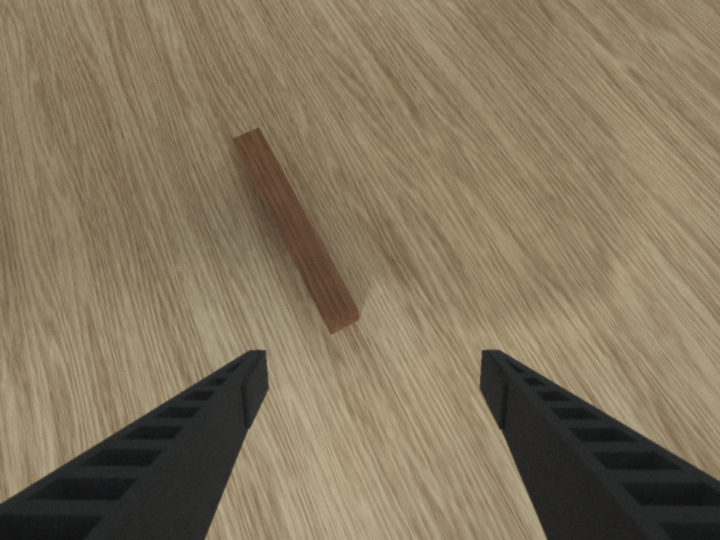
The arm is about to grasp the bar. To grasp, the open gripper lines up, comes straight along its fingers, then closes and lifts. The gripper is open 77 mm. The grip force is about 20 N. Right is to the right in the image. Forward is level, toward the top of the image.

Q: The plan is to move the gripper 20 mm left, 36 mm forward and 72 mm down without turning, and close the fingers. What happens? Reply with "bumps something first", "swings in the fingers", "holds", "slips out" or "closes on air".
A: slips out
